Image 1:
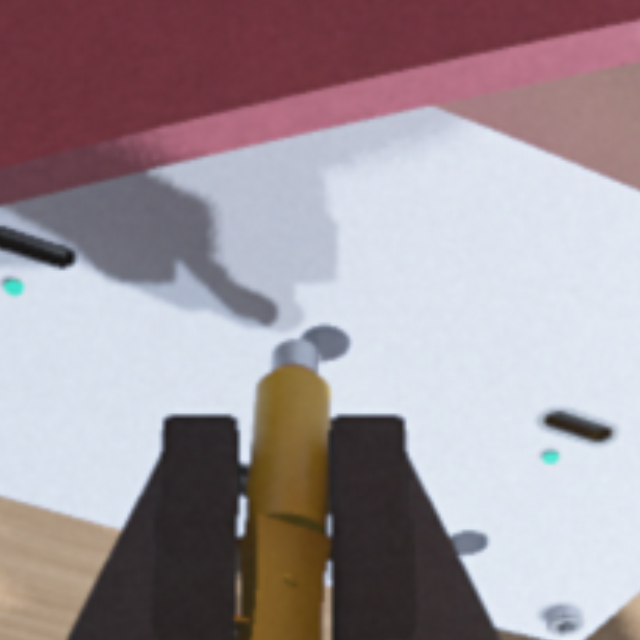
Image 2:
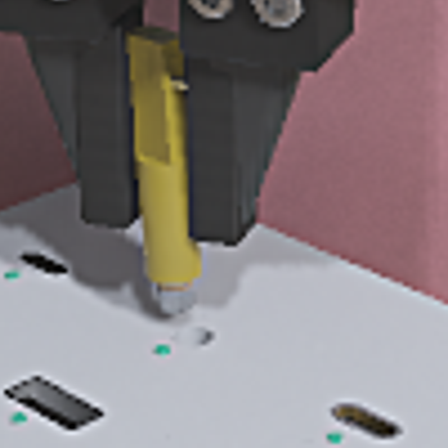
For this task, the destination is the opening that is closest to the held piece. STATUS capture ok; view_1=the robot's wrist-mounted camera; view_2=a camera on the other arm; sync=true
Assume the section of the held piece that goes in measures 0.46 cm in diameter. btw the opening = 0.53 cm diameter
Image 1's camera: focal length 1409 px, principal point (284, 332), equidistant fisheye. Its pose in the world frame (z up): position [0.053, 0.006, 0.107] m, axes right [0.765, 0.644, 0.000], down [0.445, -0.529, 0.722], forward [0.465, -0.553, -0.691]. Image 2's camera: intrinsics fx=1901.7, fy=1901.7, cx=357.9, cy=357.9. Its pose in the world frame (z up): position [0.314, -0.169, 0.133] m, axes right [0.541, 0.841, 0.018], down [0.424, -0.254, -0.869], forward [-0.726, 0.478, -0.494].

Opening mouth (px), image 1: (324, 343)
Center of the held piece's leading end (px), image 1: (295, 355)
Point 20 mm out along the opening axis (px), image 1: (328, 507)
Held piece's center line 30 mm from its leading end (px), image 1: (280, 623)
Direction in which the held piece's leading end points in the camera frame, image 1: [0.05, -0.72, 0.69]
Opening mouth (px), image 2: (193, 336)
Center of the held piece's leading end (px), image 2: (177, 305)
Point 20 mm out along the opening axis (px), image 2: (189, 196)
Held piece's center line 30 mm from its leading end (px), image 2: (159, 88)
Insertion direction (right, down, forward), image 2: [-0.02, 0.87, 0.49]
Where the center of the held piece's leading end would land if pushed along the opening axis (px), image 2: (177, 327)
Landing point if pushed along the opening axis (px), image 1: (295, 330)
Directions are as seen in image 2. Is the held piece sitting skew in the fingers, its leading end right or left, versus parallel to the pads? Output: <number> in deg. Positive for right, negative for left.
2.7
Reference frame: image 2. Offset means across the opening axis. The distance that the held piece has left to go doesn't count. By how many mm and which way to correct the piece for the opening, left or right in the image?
2.0 mm right
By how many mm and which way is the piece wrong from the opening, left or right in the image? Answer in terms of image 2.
2.0 mm left
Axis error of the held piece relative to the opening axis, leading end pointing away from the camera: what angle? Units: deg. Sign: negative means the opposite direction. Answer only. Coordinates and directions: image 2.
-1.1
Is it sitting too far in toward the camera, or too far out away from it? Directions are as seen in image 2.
Too far out away from it
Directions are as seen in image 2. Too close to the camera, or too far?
Too far.
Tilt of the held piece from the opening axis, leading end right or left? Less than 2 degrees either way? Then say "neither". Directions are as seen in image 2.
Right
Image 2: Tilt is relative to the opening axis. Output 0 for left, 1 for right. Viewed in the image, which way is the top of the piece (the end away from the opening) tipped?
0
